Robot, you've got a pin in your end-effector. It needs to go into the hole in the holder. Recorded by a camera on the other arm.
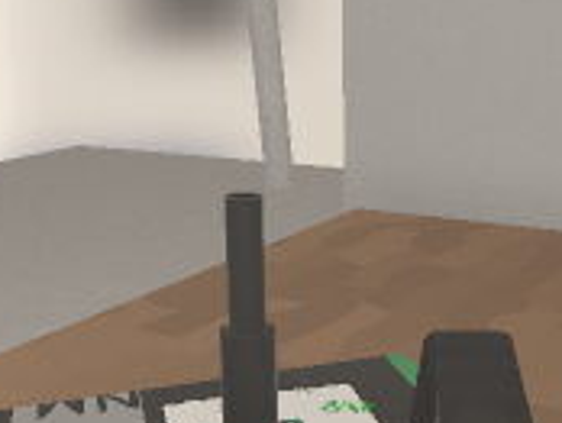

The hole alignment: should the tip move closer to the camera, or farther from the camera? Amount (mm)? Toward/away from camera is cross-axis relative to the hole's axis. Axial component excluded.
Unclear from this view: probably between 43 mm farther and 57 mm farther. I'd look again from closer, or from another side.
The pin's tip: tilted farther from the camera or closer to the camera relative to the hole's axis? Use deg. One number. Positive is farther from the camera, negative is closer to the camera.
+4
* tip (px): [281, 192]
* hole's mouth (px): [243, 195]
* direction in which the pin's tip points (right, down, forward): [0.10, 0.96, 0.25]
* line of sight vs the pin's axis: 75°
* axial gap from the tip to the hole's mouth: 10 mm
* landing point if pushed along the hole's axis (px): [282, 254]
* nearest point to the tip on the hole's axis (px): [242, 147]
